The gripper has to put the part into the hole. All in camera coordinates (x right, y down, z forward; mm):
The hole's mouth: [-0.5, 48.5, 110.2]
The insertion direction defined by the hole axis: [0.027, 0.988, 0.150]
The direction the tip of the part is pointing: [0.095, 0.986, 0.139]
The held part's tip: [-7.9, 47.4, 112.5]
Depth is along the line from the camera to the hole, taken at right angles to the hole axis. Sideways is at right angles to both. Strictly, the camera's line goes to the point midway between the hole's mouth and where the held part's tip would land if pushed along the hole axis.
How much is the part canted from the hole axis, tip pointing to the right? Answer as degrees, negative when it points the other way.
4
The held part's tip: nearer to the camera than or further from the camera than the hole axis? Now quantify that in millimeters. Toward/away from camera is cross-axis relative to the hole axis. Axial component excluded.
Further, 2.8 mm
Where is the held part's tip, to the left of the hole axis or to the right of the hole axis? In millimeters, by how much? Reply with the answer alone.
Left, 7.3 mm
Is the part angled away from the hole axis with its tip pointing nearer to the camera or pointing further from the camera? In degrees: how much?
Nearer, 1°
